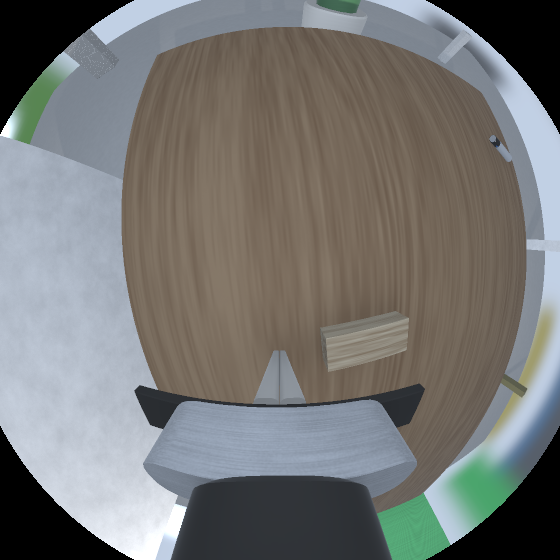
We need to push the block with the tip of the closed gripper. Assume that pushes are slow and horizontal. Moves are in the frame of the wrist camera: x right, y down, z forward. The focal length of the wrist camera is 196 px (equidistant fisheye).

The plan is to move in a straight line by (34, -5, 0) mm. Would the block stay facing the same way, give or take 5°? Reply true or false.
true
